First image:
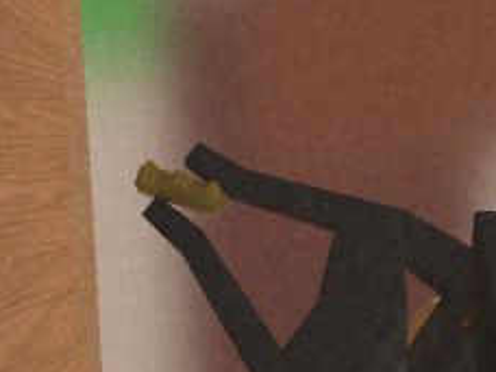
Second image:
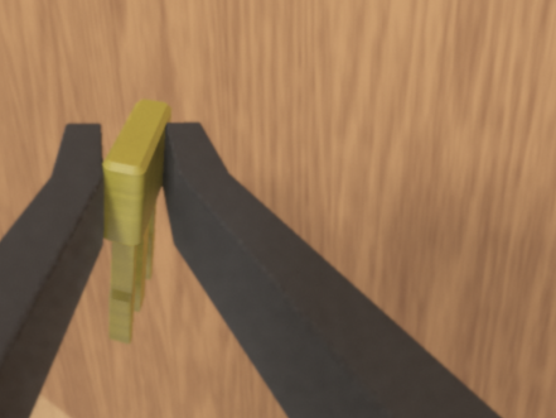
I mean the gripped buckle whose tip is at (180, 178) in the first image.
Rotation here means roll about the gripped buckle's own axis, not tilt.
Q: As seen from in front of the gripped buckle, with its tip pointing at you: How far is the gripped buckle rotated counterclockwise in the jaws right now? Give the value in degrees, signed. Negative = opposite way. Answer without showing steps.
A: 18.9
